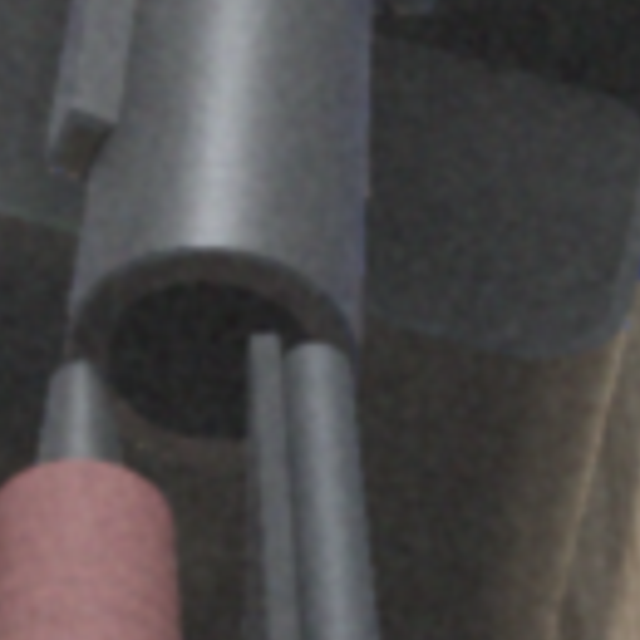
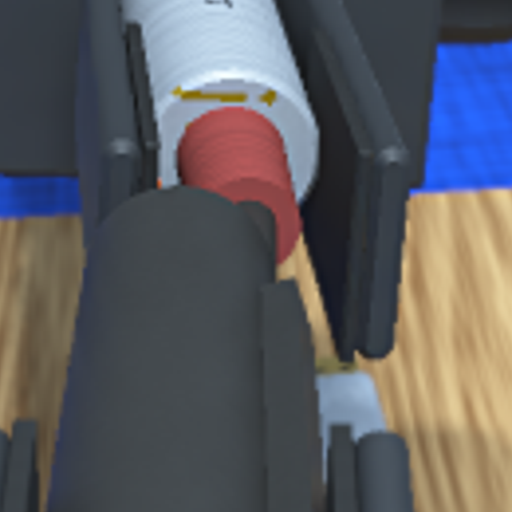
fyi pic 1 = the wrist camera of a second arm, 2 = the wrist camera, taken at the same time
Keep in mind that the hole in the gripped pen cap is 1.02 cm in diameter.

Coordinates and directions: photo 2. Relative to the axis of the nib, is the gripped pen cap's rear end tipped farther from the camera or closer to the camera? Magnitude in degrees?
4° closer
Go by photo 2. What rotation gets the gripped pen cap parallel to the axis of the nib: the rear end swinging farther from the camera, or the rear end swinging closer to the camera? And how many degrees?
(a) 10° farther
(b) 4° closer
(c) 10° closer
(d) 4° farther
d
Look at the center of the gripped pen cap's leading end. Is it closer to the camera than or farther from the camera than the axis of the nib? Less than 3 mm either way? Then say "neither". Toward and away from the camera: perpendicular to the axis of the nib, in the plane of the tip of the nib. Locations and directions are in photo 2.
neither
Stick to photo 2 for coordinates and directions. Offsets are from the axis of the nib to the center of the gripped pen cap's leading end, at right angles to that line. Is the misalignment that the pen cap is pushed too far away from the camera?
No
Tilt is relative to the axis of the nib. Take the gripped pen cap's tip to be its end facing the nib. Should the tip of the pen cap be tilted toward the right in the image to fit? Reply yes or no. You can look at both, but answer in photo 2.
no
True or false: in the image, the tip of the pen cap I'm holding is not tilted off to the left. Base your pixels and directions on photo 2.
True
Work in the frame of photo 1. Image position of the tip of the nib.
[80, 385]
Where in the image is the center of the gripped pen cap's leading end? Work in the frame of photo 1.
[211, 362]
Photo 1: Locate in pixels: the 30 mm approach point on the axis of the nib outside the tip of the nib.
[86, 20]
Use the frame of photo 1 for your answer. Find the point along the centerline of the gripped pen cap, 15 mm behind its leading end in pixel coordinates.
[230, 157]
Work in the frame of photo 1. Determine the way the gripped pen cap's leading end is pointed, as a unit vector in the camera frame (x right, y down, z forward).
[-0.09, 0.50, -0.86]
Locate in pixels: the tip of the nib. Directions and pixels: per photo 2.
[259, 279]
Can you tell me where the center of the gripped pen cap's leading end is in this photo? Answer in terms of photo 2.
[179, 274]
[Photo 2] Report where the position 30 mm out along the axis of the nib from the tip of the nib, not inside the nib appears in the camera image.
[309, 486]
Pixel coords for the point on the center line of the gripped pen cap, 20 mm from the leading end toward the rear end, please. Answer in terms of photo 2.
[172, 390]
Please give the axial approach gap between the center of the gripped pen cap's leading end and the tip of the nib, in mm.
0.9
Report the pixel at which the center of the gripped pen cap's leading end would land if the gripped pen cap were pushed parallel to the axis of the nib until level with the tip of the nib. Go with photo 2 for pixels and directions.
[178, 269]
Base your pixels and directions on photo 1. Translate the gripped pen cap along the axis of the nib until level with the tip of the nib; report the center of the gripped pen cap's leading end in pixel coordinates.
[211, 375]
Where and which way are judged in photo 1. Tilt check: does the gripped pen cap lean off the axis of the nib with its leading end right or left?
left
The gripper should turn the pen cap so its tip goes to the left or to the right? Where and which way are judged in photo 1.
So the tip goes to the right.
